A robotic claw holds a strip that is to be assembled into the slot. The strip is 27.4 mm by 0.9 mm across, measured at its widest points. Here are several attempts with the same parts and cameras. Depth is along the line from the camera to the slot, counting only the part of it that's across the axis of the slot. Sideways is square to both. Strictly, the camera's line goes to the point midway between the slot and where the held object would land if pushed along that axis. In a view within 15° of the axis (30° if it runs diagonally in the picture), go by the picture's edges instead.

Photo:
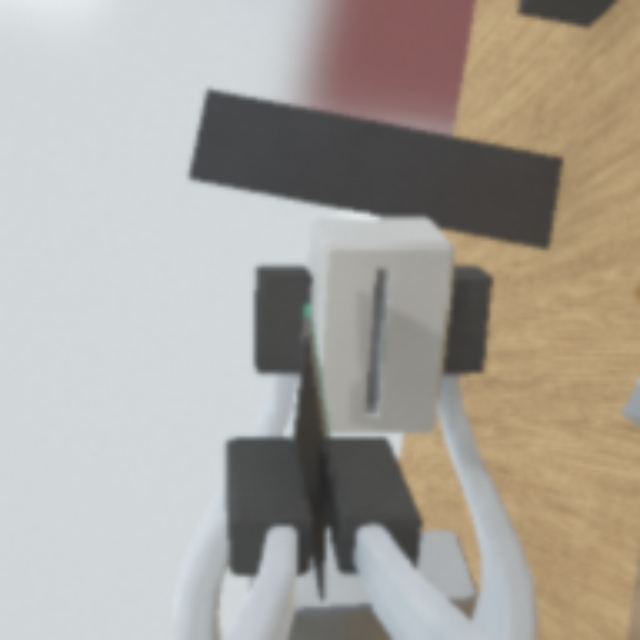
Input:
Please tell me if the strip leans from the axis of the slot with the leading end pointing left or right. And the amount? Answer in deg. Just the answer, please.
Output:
12 degrees right
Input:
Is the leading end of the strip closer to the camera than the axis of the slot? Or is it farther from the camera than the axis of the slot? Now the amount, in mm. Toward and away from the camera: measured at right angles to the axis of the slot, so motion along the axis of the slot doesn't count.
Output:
5 mm closer
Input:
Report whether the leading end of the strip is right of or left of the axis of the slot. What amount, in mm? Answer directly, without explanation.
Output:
11 mm left
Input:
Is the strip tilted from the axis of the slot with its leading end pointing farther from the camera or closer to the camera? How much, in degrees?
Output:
3 degrees closer

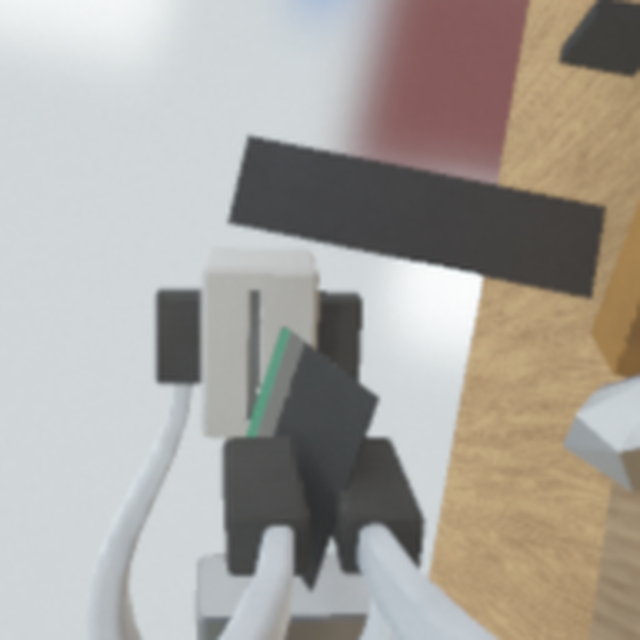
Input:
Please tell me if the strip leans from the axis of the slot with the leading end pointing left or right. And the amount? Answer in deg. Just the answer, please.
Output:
18 degrees left
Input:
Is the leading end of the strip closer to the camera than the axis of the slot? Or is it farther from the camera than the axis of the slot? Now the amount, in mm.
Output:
5 mm closer
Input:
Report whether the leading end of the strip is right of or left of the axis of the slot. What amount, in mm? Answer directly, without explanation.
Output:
1 mm right
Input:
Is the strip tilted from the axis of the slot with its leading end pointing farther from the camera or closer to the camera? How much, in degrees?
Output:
4 degrees farther

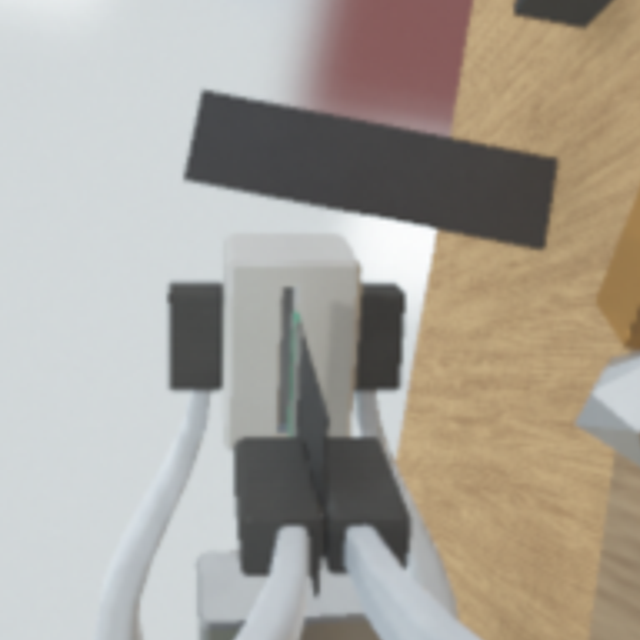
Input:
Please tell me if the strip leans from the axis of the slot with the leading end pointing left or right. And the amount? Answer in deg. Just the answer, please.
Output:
0 degrees
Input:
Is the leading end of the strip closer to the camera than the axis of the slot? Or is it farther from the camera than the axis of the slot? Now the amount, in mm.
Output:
0 mm
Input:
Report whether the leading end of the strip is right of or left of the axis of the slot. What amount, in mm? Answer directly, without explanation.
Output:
0 mm
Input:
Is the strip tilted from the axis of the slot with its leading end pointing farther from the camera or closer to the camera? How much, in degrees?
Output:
0 degrees

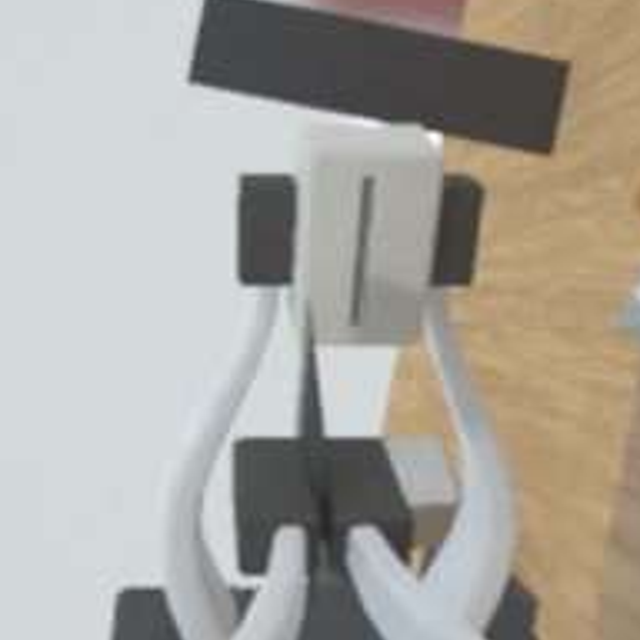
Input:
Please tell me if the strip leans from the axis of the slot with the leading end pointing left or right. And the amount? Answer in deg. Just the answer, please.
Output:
5 degrees right
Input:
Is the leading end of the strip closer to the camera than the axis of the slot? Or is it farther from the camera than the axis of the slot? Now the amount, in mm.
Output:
9 mm farther
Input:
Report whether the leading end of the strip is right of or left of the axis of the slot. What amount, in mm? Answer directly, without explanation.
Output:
15 mm left
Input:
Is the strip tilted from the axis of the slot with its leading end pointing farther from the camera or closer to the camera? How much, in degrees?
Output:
5 degrees closer

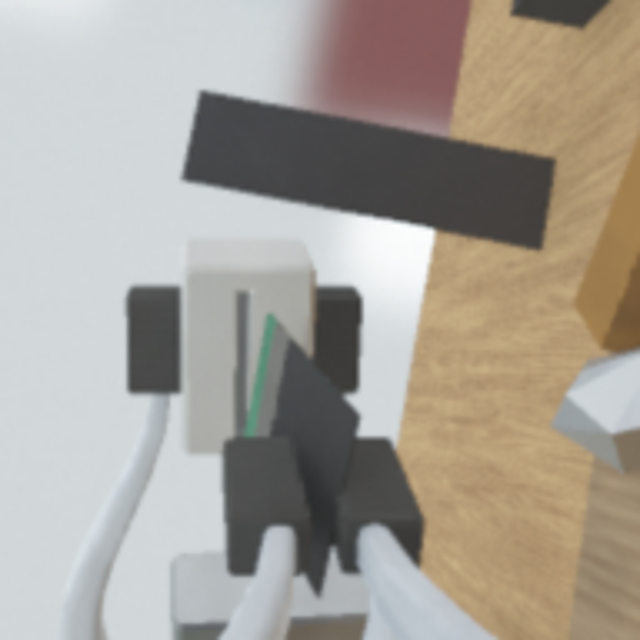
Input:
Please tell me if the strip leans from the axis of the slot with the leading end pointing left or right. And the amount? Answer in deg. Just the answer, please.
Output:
14 degrees left
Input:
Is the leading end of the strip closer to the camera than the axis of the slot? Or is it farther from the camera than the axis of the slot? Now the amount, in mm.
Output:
1 mm closer
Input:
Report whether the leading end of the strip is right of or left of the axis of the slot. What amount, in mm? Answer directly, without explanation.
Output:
2 mm right
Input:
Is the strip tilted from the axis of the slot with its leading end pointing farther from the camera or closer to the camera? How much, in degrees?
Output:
2 degrees closer
